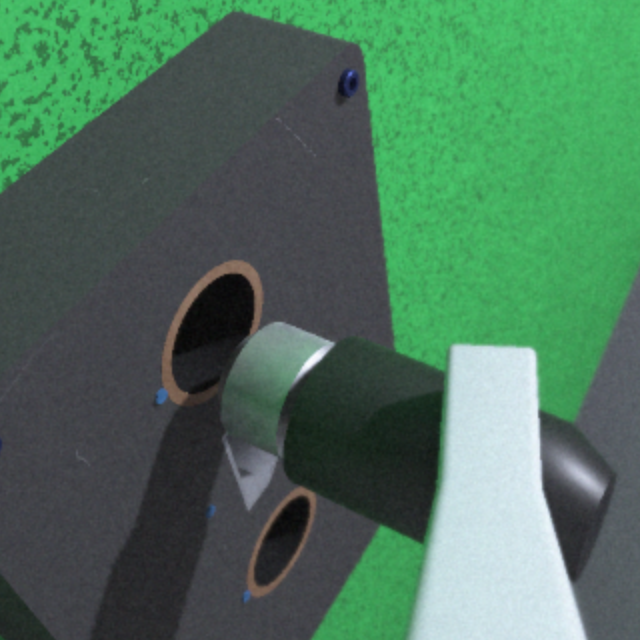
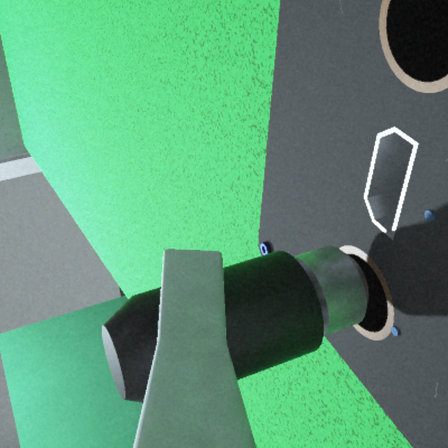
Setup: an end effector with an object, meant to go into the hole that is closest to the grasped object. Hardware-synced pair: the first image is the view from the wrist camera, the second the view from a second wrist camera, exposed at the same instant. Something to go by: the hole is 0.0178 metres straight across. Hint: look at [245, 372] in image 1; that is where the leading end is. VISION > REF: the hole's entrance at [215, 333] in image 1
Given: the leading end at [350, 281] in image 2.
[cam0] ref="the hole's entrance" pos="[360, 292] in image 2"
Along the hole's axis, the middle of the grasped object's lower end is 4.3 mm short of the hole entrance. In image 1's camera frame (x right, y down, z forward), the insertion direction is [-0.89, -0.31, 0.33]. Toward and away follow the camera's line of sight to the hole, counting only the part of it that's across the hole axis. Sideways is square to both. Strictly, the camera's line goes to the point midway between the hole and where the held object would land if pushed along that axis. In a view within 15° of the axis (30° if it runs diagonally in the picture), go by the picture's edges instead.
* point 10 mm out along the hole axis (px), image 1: [274, 358]
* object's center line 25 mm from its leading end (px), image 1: [399, 440]
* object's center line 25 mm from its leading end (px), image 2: [245, 317]
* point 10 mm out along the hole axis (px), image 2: [322, 306]
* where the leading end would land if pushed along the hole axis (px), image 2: [367, 275]
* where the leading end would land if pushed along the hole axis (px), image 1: [220, 361]
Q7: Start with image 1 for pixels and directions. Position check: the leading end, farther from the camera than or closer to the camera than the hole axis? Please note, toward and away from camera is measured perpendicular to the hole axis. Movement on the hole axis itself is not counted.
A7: farther
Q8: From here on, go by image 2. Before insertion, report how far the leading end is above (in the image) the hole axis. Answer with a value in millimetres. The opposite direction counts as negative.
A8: +3
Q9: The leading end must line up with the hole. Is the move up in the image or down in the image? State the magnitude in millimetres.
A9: 3 mm down
